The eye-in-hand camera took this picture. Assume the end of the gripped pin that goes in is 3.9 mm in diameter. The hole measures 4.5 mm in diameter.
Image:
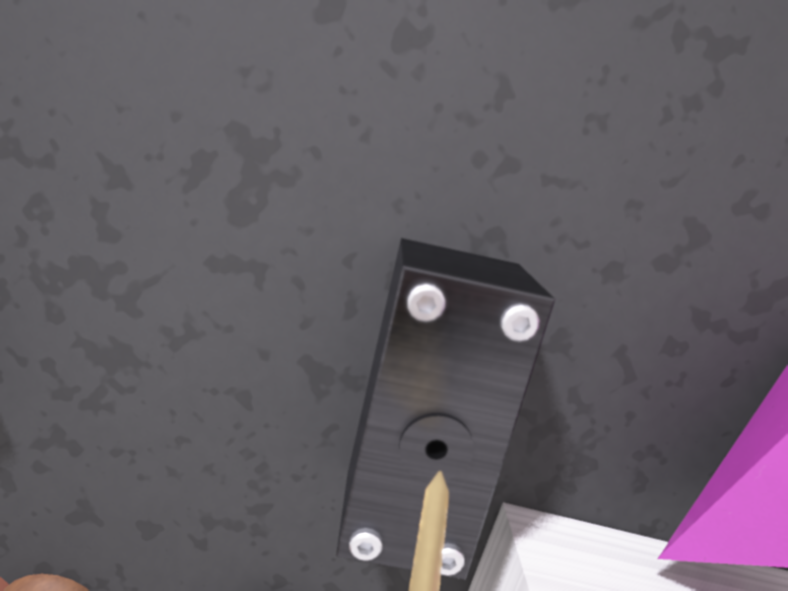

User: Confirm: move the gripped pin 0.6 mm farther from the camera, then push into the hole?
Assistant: No. Tilt the gripped pin's rear end 9° right, pivoting on its leading end. Then make that move, and slide it straight in.
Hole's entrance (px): (436, 449)
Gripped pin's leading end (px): (440, 472)
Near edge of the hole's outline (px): (435, 439)
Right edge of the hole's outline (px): (447, 448)
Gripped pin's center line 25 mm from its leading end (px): (425, 582)
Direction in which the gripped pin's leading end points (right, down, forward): [0.16, -0.28, 0.95]
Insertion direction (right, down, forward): [0.00, -0.28, 0.96]
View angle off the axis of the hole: 33°
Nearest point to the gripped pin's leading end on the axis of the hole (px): (440, 475)
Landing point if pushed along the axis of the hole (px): (436, 447)
